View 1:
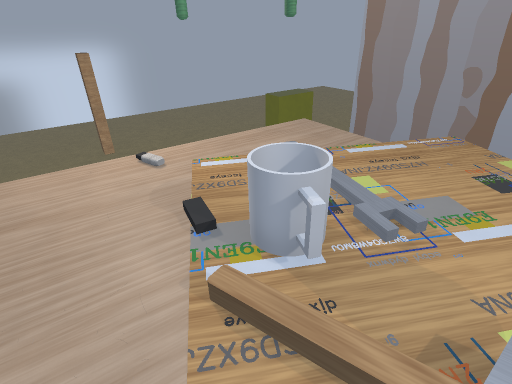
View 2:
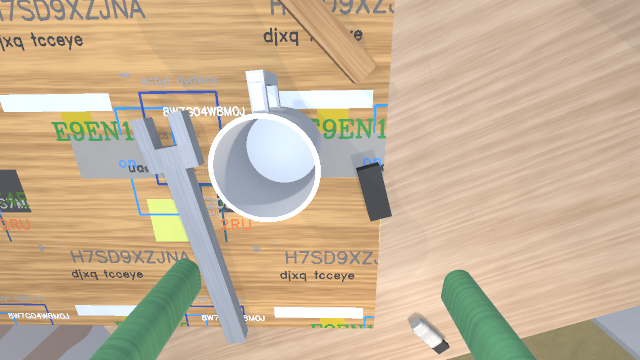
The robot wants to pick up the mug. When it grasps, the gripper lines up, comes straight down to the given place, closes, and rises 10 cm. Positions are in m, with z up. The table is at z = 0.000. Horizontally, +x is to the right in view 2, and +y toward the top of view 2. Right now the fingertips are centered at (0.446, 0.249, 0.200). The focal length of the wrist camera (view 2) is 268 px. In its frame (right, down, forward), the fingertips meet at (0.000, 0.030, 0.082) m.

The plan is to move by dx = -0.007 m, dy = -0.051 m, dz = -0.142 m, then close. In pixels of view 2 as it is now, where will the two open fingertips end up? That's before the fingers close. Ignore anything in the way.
(275, 217) and (358, 220)

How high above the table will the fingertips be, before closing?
0.058 m

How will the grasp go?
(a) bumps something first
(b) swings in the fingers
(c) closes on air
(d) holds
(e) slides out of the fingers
c

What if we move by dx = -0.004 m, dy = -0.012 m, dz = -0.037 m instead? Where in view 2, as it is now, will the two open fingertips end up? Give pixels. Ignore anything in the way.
(234, 243) and (395, 249)

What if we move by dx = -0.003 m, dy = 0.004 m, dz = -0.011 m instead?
(206, 242) and (420, 250)

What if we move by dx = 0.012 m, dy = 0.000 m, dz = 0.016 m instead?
(221, 317) and (517, 330)

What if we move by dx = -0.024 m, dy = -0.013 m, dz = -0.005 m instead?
(145, 296) and (357, 305)

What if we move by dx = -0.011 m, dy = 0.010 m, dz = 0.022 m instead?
(102, 299) and (433, 313)
